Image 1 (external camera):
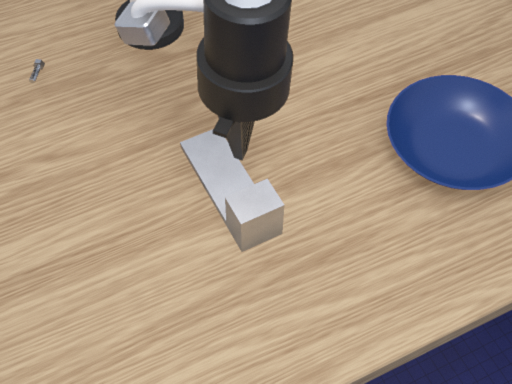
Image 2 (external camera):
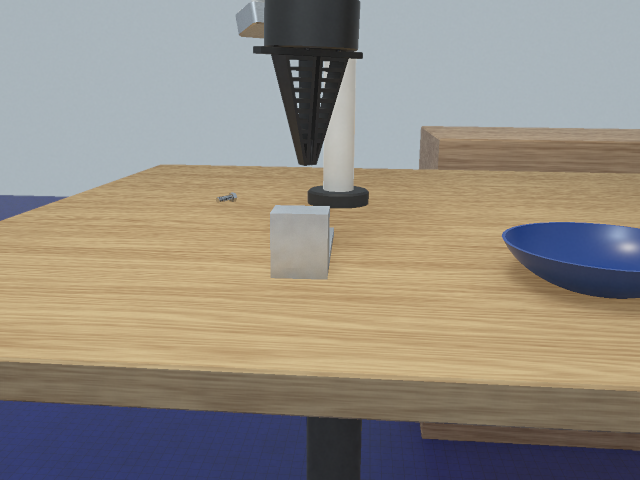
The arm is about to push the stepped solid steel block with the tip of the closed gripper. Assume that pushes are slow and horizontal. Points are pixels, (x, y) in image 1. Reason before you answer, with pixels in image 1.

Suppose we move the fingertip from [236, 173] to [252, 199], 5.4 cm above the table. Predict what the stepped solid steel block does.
Center of mass: [242, 200]
The line of the push goes through the center of mass.
That leaves almost no lever to turn it.
Answer: It slides along with almost no turn.
